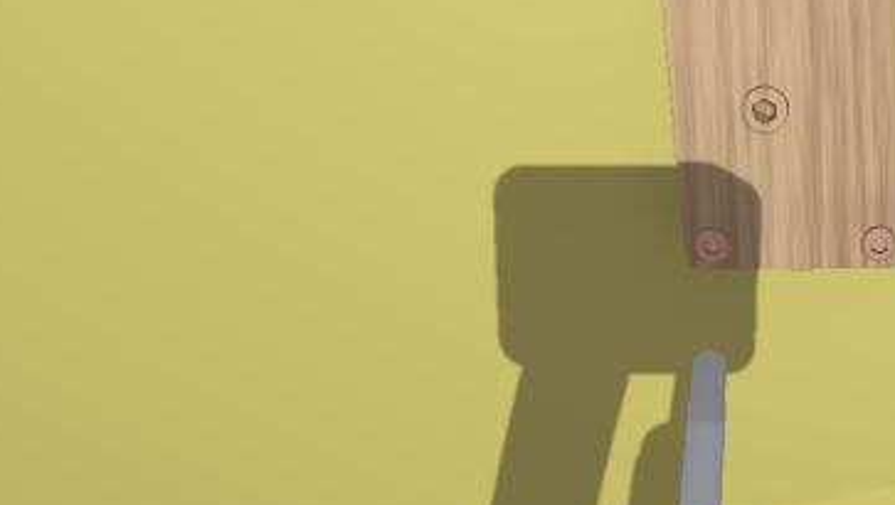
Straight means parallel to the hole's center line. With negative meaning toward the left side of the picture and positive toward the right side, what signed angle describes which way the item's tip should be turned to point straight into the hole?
+5.1°
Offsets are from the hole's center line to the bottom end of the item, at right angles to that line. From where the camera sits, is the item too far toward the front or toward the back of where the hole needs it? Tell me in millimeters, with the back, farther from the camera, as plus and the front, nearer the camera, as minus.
+6.8 mm
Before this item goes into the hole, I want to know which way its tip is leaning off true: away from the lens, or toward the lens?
Toward the lens
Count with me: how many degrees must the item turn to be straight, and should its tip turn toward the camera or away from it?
2.7 degrees, away from the camera.
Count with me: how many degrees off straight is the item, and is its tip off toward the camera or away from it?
2.7 degrees, toward the camera.
